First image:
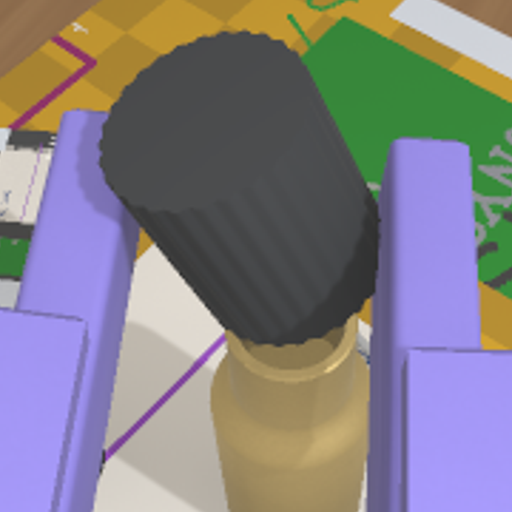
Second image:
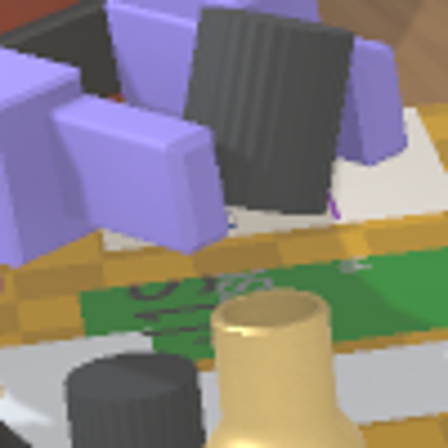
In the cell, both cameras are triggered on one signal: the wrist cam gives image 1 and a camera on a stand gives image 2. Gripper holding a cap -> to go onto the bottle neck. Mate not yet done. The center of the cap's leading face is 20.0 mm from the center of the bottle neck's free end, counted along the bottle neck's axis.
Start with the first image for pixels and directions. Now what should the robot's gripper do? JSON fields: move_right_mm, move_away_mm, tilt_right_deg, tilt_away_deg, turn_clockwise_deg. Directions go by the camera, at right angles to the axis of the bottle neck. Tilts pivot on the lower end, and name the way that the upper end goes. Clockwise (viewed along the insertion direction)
{"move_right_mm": -0.6, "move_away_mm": 1.6, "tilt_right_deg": 19, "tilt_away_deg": -1, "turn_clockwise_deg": 0}
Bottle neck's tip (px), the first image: (291, 321)
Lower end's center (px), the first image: (294, 260)
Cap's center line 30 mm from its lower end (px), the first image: (206, 124)
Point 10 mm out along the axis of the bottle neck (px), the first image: (290, 288)
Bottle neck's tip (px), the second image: (269, 309)
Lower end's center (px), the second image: (249, 200)
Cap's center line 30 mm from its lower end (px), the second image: (277, 28)
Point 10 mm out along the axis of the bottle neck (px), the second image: (263, 255)
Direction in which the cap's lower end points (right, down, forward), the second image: [-0.18, 0.98, 0.10]
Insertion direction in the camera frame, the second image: [0.02, 0.93, 0.36]
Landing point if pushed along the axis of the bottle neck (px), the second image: (260, 309)
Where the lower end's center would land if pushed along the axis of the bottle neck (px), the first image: (295, 330)
